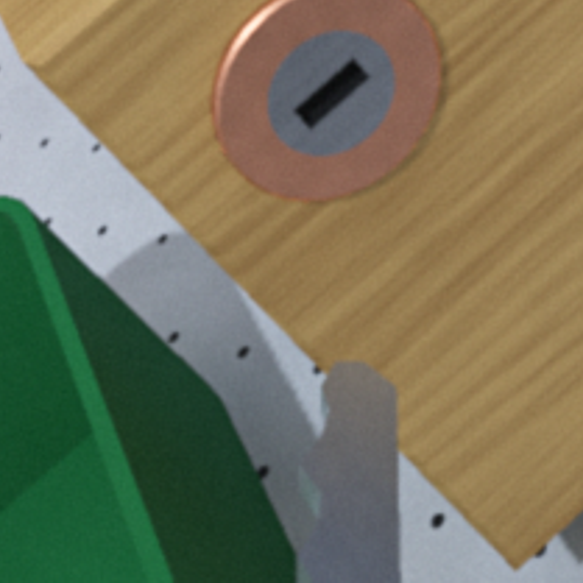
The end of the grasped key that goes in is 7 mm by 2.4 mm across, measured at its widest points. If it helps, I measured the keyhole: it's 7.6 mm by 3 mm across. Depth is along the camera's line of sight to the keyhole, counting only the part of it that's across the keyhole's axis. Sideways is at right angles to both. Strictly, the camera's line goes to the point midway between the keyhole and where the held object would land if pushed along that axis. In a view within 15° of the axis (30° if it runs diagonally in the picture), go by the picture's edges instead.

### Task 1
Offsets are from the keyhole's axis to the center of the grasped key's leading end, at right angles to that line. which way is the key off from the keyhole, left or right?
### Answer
left
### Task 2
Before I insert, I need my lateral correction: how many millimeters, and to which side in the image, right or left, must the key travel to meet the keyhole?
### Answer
12.5 mm, right
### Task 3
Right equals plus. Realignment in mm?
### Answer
12.5 mm
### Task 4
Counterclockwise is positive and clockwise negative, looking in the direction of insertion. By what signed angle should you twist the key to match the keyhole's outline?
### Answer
+37°
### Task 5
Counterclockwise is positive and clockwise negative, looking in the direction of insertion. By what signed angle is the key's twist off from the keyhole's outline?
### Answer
-37°
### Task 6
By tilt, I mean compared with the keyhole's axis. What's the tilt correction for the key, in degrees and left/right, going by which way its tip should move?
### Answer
19° left
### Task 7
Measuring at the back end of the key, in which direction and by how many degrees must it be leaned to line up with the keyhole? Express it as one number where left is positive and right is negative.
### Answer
-19°
